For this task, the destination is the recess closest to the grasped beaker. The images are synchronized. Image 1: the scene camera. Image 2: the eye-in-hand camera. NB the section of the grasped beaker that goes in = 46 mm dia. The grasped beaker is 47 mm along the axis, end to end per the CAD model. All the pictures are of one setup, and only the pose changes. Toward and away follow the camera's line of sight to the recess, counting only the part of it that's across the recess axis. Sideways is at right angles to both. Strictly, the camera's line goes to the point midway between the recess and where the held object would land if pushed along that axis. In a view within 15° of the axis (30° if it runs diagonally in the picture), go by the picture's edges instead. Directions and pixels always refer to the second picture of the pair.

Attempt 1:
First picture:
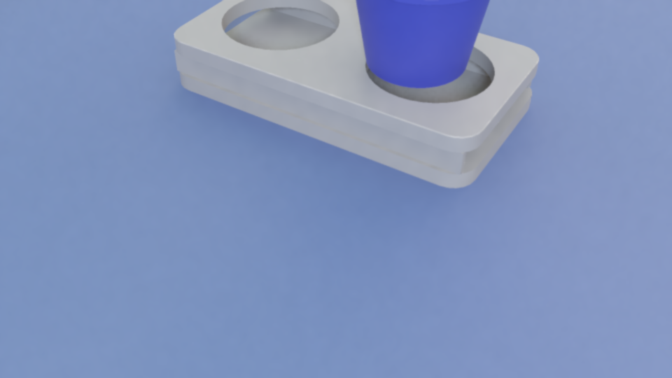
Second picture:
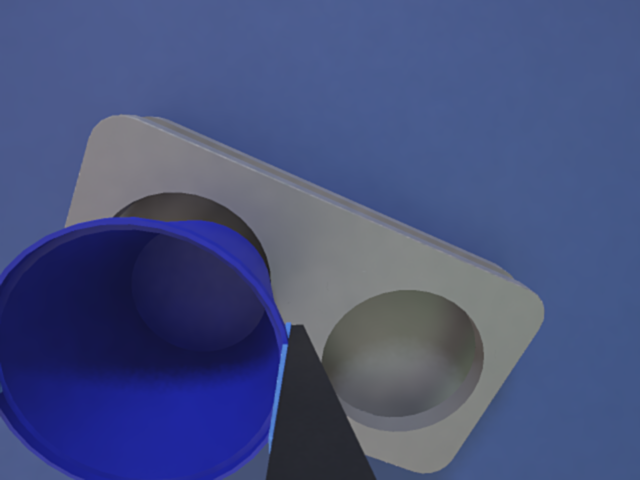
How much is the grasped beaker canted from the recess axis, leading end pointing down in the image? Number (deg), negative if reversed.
3

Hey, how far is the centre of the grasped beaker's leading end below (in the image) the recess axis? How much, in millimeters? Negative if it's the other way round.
2.4

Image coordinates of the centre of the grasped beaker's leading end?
(200, 289)

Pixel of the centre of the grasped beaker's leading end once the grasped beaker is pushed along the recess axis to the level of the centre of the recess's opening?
(202, 286)

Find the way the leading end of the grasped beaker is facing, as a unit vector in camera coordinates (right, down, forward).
[-0.02, -0.24, 0.97]

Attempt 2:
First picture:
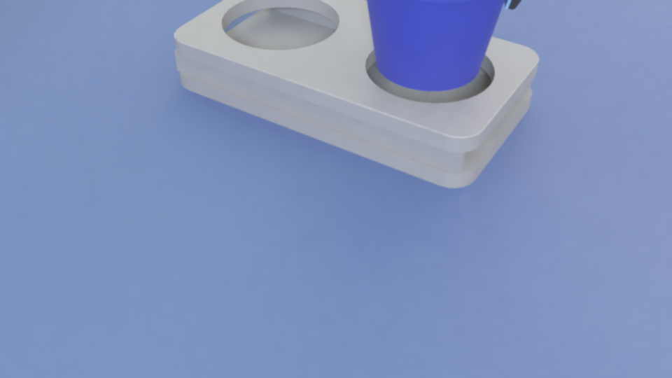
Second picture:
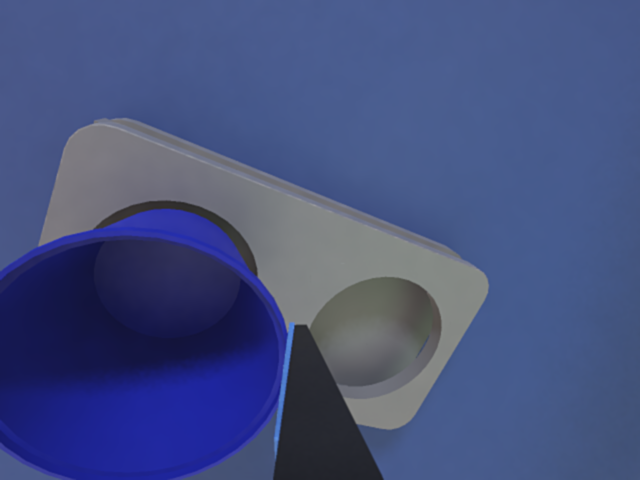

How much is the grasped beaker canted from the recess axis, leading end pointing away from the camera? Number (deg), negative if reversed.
0

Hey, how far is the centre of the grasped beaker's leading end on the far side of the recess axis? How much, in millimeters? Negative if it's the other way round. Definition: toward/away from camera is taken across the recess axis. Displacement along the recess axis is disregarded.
-4.9

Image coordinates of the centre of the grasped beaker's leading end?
(170, 277)

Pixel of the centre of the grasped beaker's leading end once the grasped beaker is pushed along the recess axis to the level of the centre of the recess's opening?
(172, 271)

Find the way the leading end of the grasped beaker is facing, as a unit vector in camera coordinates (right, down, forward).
[-0.21, -0.34, 0.91]
